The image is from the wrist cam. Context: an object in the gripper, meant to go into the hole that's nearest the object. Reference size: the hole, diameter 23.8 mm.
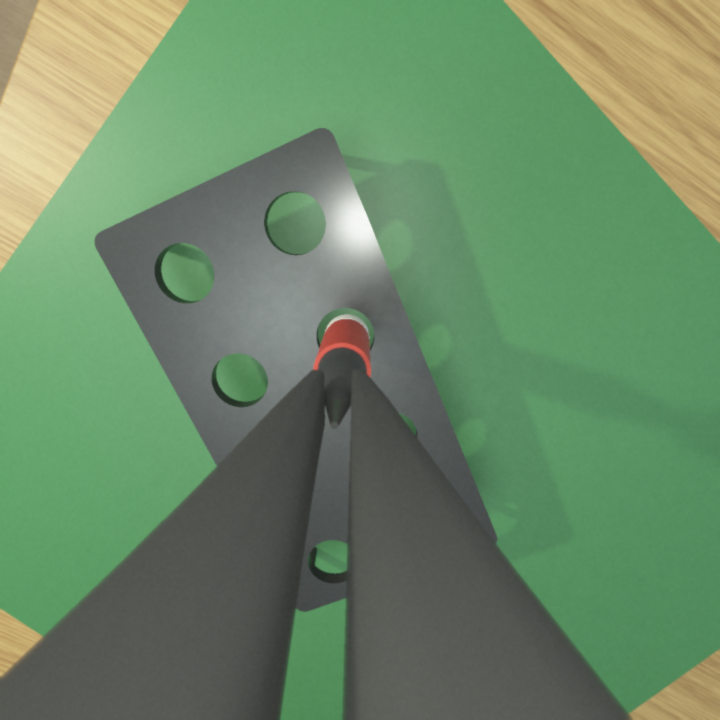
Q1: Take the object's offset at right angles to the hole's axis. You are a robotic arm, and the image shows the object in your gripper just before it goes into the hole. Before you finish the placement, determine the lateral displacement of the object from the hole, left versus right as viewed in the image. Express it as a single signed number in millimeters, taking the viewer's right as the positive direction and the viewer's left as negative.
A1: +1.0 mm

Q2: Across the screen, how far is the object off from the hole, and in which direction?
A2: 1.0 mm to the right

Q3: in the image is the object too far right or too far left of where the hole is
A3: too far right

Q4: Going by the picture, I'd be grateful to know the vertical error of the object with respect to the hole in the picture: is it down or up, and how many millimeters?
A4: Up, 2.4 mm

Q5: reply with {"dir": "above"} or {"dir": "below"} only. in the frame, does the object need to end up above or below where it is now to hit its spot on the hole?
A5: {"dir": "below"}
